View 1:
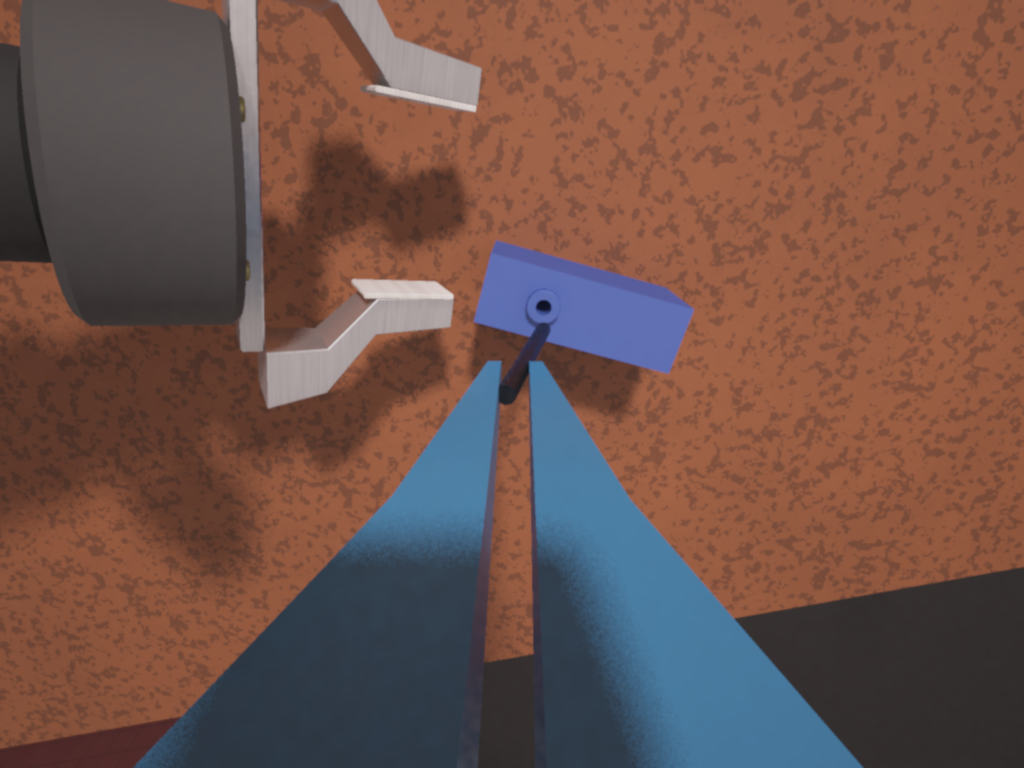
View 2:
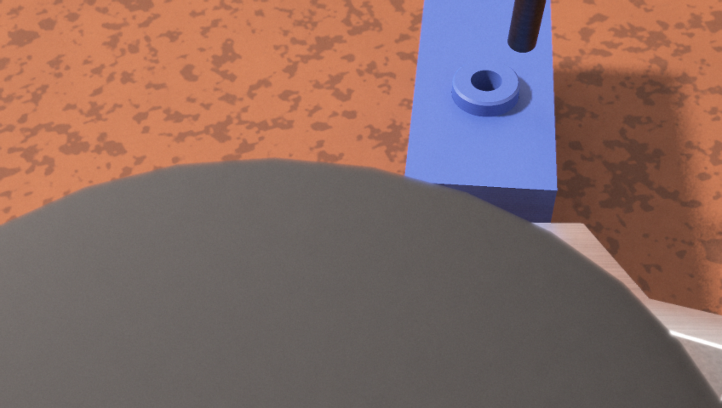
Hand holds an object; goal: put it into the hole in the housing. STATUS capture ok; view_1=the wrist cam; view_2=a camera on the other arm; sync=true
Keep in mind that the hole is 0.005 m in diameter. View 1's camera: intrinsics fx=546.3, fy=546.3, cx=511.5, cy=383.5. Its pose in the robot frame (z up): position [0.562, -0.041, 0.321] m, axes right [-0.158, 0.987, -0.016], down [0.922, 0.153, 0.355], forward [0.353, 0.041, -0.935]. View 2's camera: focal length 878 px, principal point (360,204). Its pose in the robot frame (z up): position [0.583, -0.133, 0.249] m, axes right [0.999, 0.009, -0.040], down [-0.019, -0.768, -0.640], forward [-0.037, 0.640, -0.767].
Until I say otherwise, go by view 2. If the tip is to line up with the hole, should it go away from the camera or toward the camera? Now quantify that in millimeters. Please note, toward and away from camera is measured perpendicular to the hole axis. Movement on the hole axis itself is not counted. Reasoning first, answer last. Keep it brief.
View 2: tip at (521,41), hole at (486,80)
View 1: tip at (543,329), hole at (543,307)
Let g be the gap along the axis, d the offset away from view 2's camera, and s the offset to the right in view 2
s ≈ 4.8 mm
In view 2 it looks 6.3 mm out along the axis: 0.74 g + 0.67 d - 0.02 s = 6.3
In view 1 it looks -1.2 mm across the axis (right is positive): 0.87 d - 0.49 s = -1.2
Solving: g = 7.4 mm, d = 1.3 mm
Answer: Toward, 1.3 mm

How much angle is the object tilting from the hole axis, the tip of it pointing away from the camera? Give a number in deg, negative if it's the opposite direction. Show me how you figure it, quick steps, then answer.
If it were straight, the object would be seen about 51° from end-on
It's seen about 41° from end-on
Its tail end leans 51 - 41 = 10° toward the camera, so its tip points away from the camera
Answer: 10
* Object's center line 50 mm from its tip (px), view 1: (511,385)
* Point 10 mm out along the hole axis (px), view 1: (545,315)
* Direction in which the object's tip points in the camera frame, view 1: [0.19, -0.34, 0.92]
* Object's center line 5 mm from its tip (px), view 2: (526,19)
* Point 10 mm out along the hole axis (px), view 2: (490,31)
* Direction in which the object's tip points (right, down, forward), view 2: [0.03, 0.49, 0.87]
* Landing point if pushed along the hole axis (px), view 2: (517,77)
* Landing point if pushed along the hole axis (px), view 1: (542,323)
